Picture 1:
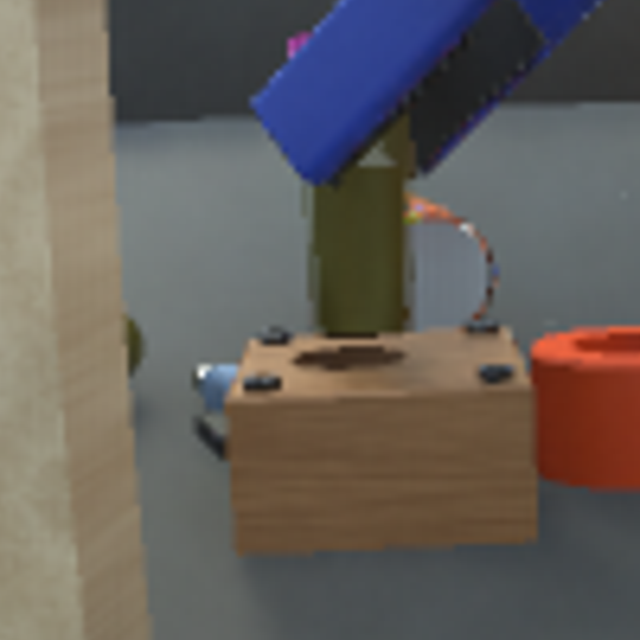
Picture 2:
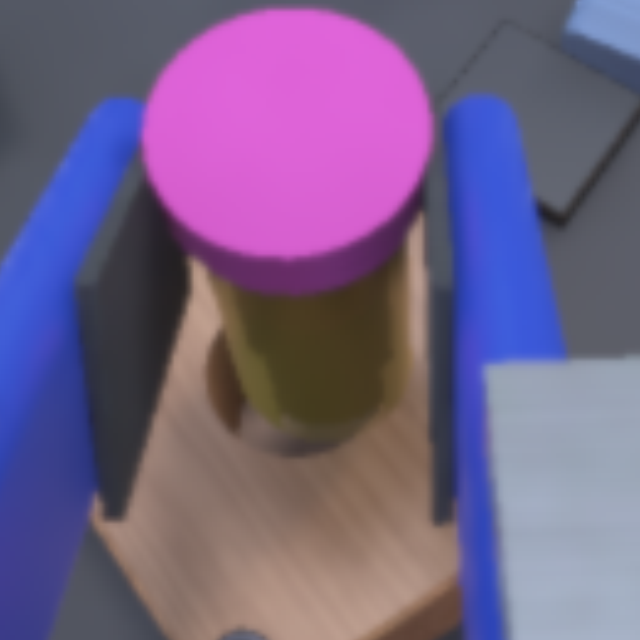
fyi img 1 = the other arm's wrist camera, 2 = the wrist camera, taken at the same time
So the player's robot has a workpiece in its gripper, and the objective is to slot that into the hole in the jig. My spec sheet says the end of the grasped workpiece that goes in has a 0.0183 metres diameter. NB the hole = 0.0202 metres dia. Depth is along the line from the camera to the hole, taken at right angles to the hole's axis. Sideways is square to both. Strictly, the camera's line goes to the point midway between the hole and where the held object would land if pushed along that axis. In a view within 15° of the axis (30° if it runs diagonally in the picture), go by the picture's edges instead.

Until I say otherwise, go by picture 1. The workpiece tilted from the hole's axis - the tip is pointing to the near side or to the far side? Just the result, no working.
Near side

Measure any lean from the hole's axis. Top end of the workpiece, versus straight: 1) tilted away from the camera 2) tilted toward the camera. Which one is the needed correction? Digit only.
2

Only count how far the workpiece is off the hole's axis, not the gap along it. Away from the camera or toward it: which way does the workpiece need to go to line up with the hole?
toward

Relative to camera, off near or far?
Far
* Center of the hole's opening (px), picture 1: (349, 357)
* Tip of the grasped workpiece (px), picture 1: (363, 332)
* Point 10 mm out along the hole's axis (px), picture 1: (346, 299)
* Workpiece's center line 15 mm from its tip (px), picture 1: (360, 245)
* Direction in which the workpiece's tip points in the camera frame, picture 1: [0.02, 0.98, 0.22]
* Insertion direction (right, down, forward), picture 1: [0.03, 0.96, 0.28]
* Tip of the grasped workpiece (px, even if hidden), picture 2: (325, 363)
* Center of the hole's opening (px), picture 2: (296, 369)
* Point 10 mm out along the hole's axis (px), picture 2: (283, 338)
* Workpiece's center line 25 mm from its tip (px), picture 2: (309, 266)
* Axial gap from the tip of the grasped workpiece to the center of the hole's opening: 3.7 mm
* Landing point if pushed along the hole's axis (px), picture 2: (329, 374)
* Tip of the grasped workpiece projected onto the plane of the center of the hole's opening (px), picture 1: (364, 354)
